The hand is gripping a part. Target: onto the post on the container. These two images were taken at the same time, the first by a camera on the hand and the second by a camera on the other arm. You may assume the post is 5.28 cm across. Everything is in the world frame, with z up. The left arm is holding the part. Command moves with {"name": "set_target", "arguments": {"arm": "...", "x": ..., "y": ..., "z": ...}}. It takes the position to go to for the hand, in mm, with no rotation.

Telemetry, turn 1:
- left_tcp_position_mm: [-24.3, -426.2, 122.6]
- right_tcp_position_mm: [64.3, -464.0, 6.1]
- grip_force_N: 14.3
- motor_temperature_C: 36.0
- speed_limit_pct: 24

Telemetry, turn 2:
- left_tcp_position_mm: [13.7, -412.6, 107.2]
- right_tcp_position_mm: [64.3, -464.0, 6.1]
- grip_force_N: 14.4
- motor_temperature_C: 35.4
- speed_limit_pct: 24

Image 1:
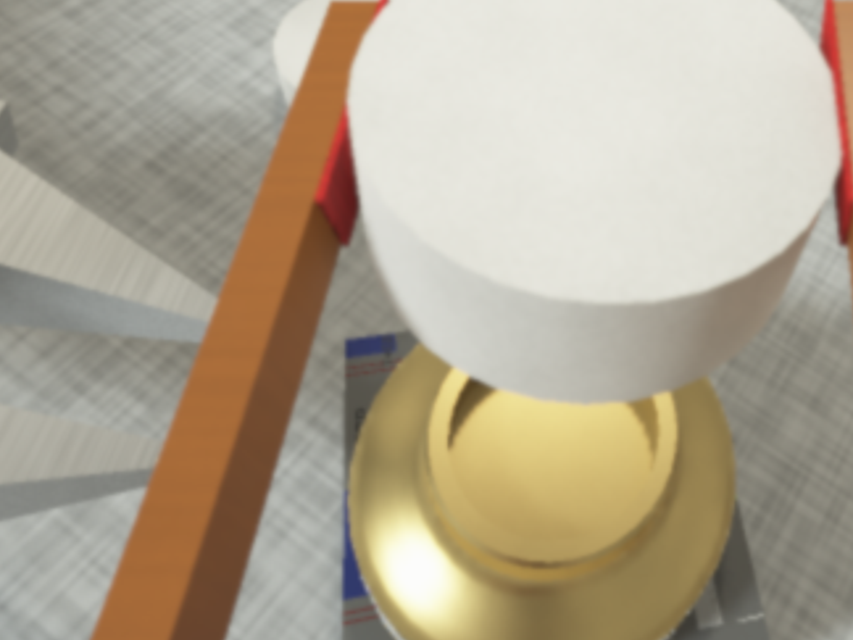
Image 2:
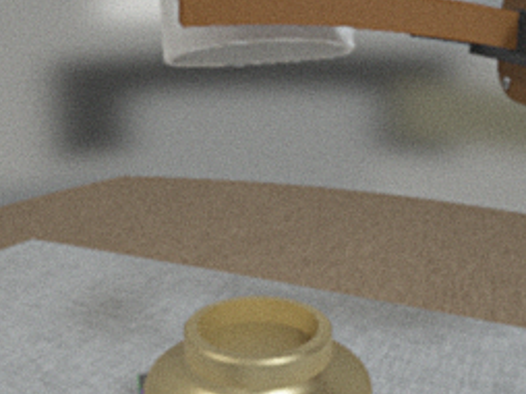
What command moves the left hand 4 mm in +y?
{"name": "set_target", "arguments": {"arm": "left", "x": 13.7, "y": -408.6, "z": 107.2}}
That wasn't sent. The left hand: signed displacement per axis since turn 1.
[38.0, 13.6, -15.4]
